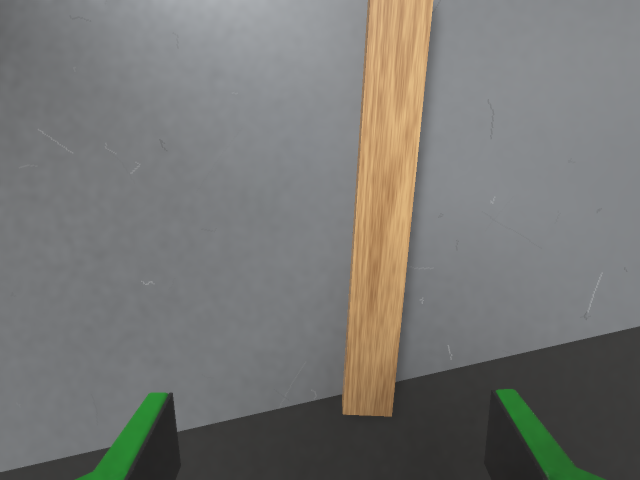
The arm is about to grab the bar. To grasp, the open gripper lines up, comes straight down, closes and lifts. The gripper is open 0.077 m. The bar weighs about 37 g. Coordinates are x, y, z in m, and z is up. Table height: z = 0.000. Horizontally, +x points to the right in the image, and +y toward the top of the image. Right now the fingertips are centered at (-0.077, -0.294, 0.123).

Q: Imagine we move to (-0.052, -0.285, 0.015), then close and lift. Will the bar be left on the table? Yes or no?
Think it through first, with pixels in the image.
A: Open fingertips: (298, 258) and (465, 256)
Their height above the table: 0.015 m
Way in: clear.
Between the pads: nothing. They close 0.003 m short of it.
Answer: Yes

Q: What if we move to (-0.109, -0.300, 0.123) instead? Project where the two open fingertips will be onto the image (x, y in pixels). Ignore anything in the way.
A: (56, 449) and (360, 446)

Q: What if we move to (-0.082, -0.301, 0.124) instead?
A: (160, 455) and (466, 452)
